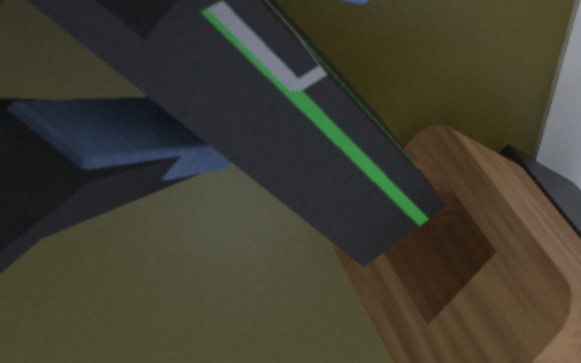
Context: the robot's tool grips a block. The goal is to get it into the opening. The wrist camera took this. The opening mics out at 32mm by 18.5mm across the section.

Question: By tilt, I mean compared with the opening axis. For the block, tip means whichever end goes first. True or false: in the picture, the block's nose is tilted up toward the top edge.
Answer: False
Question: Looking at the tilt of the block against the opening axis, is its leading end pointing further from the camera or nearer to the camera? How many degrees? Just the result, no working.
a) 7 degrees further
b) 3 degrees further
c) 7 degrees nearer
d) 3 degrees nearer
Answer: a
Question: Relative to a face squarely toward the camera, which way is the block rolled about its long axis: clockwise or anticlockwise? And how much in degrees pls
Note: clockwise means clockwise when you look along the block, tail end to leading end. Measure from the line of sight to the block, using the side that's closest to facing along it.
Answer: 7 degrees clockwise
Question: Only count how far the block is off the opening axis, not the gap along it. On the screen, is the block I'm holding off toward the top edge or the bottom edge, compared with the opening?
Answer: top
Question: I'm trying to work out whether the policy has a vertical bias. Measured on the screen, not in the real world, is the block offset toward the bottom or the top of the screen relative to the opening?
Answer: Top
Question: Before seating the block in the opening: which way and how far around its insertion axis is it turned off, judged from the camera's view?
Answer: counterclockwise 2°
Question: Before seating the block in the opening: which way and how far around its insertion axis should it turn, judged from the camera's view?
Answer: clockwise 2°
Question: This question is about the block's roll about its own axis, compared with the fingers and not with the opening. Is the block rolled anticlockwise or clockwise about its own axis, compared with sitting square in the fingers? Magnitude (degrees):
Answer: 2 degrees anticlockwise
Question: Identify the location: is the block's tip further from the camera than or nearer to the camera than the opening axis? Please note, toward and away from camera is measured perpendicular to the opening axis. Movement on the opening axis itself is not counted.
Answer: further
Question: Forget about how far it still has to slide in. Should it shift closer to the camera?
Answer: Yes
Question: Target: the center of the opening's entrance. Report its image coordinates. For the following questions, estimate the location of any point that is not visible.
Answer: [426, 234]
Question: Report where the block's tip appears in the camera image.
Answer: [371, 185]
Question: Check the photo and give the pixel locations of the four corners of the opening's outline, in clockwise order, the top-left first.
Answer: [426, 153], [496, 251], [427, 325], [363, 218]
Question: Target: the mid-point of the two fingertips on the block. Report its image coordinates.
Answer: [279, 49]
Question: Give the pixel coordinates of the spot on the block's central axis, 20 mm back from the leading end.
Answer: [307, 123]
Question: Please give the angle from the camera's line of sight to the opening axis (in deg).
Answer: 46
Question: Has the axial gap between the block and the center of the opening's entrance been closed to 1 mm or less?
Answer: no
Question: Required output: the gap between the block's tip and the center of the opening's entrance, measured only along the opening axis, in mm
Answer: 14.5
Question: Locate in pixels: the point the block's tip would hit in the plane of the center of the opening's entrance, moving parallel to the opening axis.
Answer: [427, 208]
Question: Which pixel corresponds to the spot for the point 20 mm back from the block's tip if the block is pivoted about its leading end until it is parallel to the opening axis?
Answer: [276, 147]
